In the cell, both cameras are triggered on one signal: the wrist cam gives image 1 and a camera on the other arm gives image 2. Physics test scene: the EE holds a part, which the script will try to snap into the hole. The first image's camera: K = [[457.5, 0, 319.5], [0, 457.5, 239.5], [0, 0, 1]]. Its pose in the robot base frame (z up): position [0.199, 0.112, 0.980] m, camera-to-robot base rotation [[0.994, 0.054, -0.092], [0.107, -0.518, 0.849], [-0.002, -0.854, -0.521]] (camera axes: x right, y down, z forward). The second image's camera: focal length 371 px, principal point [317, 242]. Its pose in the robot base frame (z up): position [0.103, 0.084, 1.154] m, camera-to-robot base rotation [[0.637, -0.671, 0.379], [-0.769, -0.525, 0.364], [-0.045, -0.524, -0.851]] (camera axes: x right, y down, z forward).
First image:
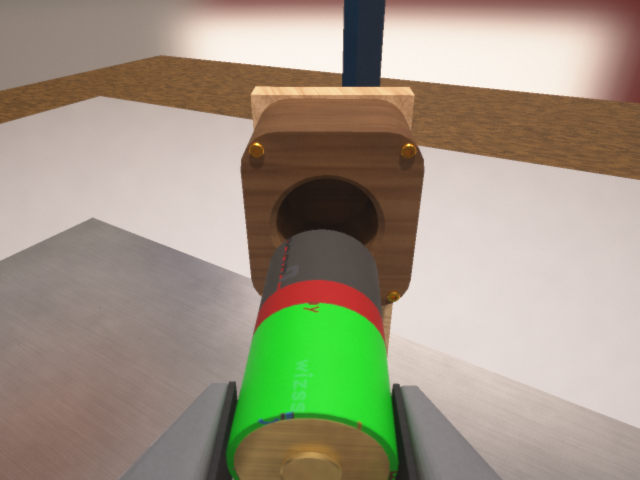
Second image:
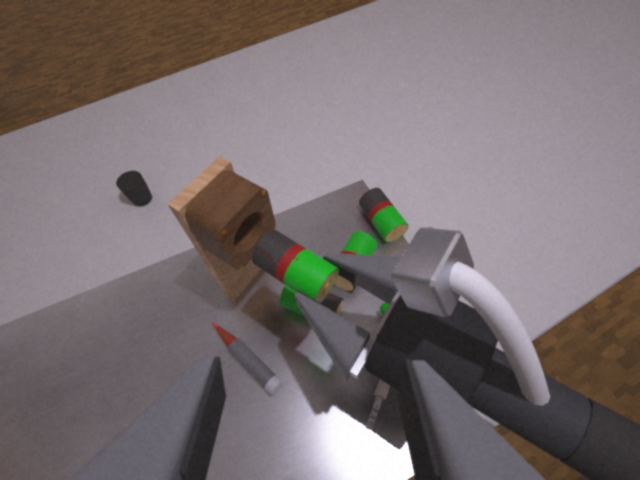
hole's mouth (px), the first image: [327, 228]
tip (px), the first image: [322, 275]
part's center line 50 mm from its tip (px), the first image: [314, 418]
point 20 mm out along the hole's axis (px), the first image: [326, 263]
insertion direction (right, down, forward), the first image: [0.02, -0.52, 0.85]
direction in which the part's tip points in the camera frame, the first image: [0.04, -0.54, 0.84]
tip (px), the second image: [265, 247]
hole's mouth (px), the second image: [249, 232]
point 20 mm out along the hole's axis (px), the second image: [269, 243]
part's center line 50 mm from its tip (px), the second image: [315, 279]
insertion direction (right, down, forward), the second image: [-0.82, -0.47, 0.33]
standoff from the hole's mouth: 16 mm
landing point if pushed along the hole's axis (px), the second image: [250, 238]
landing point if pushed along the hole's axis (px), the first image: [323, 247]
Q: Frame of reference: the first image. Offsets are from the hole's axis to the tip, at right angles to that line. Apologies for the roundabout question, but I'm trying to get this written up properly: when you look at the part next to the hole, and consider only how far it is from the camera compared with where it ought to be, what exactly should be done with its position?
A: Move it closer to the camera
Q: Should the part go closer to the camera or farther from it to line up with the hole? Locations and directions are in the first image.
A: Closer
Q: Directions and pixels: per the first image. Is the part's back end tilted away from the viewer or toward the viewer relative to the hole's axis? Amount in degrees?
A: away, 1.2 deg
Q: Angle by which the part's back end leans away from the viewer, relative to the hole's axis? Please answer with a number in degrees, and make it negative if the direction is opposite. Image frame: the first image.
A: 1.2
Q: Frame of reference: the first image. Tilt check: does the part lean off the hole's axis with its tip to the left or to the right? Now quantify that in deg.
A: right, 1.1 deg
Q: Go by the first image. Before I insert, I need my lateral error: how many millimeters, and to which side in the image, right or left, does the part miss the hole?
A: 1 mm, left
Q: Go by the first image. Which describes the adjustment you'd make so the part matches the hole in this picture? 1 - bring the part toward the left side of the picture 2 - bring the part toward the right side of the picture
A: 2
